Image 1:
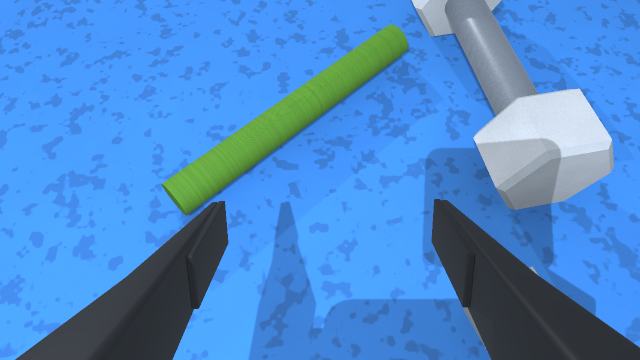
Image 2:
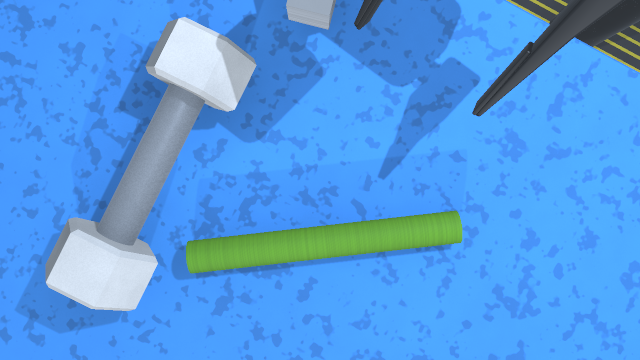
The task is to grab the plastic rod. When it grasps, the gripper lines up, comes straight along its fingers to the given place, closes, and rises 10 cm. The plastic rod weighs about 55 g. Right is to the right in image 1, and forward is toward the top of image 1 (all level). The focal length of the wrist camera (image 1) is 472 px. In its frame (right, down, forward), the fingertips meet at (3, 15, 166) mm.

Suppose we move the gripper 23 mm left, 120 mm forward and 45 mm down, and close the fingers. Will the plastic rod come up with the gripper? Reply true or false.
false

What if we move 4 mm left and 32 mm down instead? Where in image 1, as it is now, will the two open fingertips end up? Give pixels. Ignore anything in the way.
(233, 257) and (409, 256)

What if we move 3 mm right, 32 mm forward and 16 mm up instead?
(235, 122) and (437, 119)

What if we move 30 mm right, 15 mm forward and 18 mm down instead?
(314, 206) and (495, 205)

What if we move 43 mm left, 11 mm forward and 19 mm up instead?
(91, 167) and (308, 164)
